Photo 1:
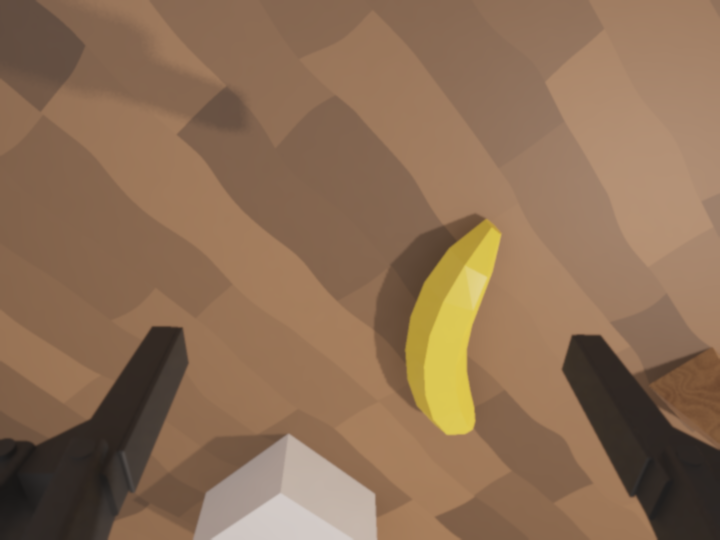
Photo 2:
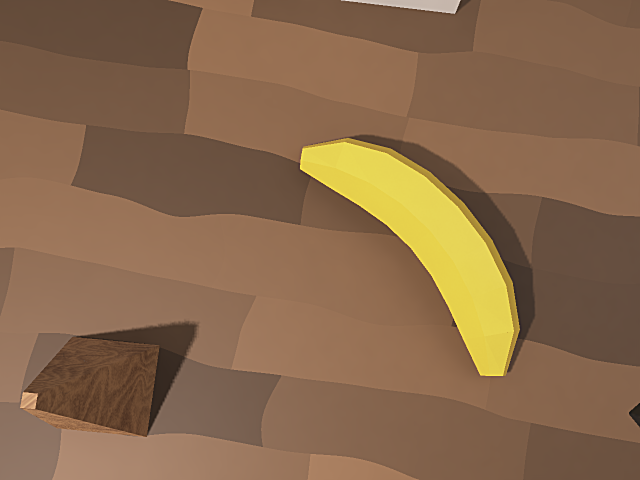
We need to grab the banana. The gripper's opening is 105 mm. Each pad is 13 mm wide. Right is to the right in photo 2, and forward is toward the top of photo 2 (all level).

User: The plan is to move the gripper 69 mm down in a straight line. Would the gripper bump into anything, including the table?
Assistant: No
